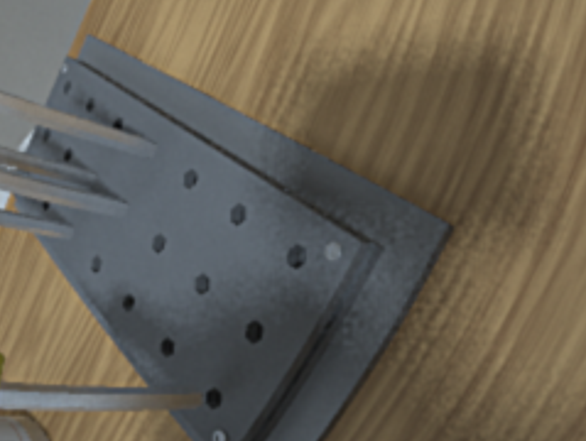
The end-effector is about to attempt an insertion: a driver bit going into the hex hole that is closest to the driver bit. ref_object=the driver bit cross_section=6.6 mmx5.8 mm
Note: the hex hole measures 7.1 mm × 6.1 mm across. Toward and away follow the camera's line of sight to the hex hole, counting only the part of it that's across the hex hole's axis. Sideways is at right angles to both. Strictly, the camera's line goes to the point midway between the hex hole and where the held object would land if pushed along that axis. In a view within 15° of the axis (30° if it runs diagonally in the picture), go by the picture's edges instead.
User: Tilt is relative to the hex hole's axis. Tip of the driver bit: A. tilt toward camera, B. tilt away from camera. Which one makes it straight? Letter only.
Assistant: B
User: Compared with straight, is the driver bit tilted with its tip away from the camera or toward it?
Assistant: It's tilted with its tip toward the camera.
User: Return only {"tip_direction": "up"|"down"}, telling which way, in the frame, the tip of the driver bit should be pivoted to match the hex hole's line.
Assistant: {"tip_direction": "up"}
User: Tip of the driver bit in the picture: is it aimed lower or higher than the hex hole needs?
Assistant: lower
